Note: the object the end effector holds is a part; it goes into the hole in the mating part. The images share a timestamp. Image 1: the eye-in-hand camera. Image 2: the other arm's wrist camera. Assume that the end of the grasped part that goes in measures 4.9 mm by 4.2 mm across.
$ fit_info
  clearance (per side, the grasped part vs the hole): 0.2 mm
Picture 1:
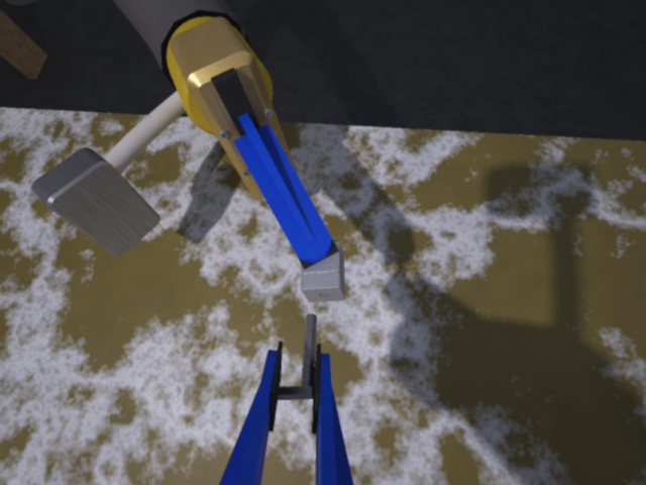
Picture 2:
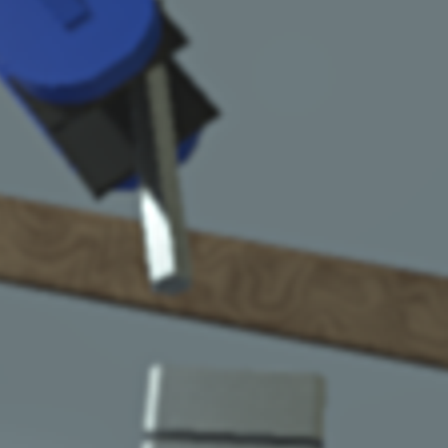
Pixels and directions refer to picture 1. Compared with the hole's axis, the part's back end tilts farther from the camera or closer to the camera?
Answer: Closer
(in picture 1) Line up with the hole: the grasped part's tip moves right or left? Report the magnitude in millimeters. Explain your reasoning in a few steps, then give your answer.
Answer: Tip at x=311, y=315, hole at x=323, y=295
Gap along the axis ≈ 11.4 mm
Pushed straight in, it lands at x=311, y=290
Its miss has a component of 12.0 px left
Scale that way ≈ 2.23 px/mm
Offset = 12.0 / 2.23 = 5.4 mm
Answer: Right, 5.4 mm
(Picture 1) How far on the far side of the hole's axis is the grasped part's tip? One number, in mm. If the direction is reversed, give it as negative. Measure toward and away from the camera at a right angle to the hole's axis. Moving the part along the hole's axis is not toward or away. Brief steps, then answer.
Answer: Picture 1: tip at x=311, y=315, hole at x=323, y=295
Picture 2: tip at x=172, y=285, hole at x=236, y=406
Let g be the gap along the axis, d the offset away from picture 1's camera, and s the offset to the right in picture 1
s ≈ -5.4 mm
In picture 1 it looks 8.4 mm out along the axis: 0.94 g + 0.34 d + 0.01 s = 8.4
In picture 2 it looks -7.5 mm across the axis (right is positive): 0.98 d + 0.2 s = -7.5
Solving: g = 11.4 mm, d = -6.6 mm
Answer: -6.6
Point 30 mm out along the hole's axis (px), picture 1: x=323, y=365
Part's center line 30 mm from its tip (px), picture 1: x=306, y=390
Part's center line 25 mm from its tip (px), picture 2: x=149, y=101
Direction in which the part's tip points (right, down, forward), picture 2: [0.17, 0.77, -0.61]
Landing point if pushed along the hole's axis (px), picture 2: x=163, y=385
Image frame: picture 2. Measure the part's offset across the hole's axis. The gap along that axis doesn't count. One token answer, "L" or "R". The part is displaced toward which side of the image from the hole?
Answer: L
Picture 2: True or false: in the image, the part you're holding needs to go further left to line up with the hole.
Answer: False
